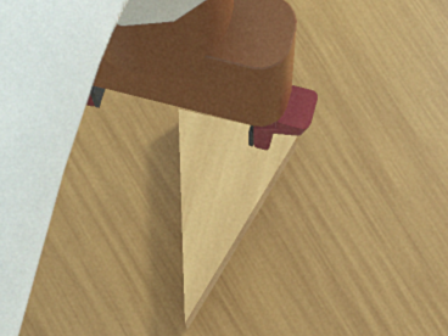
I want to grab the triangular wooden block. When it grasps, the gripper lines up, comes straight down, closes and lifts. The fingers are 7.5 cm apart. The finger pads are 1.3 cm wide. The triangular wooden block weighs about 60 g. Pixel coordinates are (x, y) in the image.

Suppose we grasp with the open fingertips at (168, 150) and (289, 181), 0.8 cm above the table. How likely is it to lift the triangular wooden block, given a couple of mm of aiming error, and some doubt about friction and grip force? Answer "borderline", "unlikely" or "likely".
likely
